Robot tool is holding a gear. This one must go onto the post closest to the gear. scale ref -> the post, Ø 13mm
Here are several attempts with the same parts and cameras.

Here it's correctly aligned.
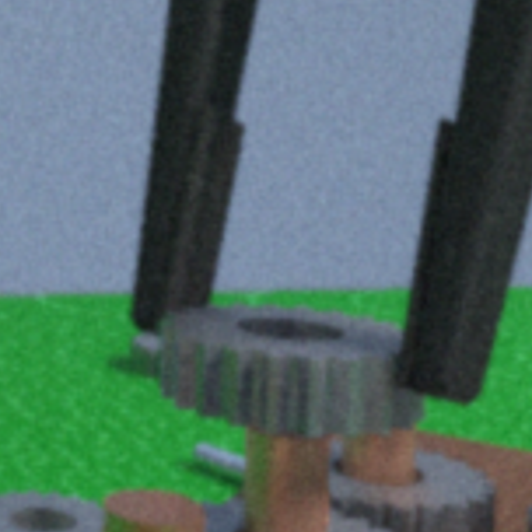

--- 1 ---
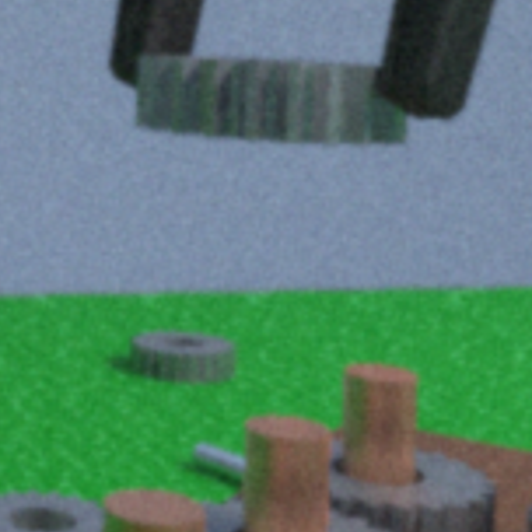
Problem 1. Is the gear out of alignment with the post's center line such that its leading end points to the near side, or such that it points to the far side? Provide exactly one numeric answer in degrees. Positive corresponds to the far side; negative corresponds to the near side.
+1
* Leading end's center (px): [267, 132]
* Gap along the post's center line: 47 mm

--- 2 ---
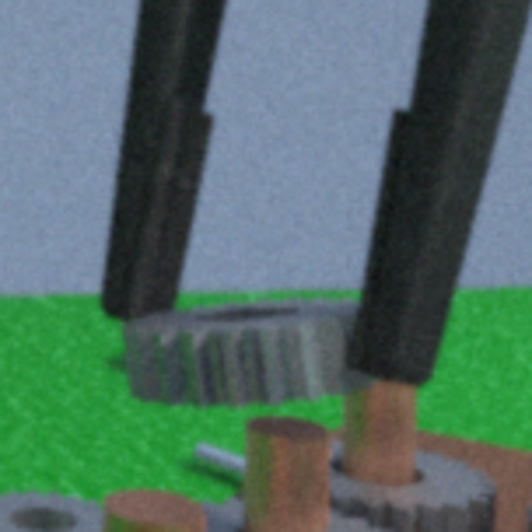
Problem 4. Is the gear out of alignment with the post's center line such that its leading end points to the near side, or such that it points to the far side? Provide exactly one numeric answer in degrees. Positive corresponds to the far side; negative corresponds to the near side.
-4
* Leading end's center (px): [255, 383]
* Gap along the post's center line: 6 mm

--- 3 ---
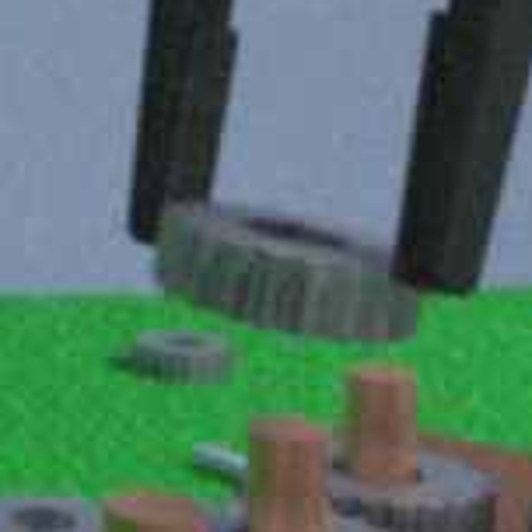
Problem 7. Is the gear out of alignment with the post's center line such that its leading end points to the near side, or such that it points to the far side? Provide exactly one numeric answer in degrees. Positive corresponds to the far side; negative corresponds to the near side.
+3
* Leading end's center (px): [280, 301]
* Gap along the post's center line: 20 mm

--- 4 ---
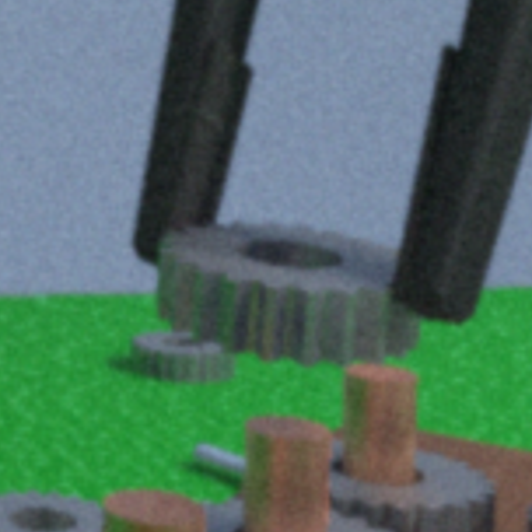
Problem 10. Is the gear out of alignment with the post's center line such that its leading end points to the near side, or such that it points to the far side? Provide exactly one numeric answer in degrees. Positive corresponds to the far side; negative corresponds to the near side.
+6
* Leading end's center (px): [284, 321]
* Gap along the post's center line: 16 mm

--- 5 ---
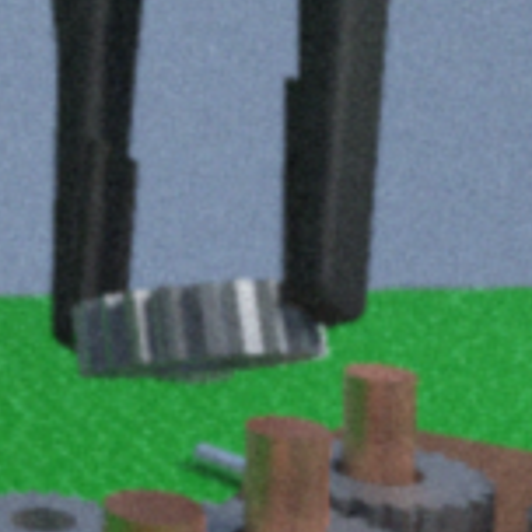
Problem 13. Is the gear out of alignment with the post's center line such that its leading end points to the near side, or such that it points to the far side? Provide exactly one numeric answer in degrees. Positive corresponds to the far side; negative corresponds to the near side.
-17
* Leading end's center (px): [201, 366]
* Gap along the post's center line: 7 mm
